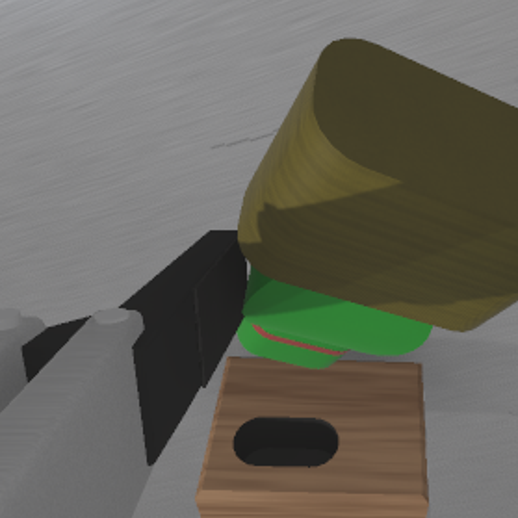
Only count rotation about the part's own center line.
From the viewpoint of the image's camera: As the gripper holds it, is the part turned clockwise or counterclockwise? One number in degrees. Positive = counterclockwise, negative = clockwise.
-4

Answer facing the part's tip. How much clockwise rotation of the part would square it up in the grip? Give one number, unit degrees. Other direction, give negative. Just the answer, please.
4

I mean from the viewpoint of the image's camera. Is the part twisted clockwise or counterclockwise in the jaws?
clockwise
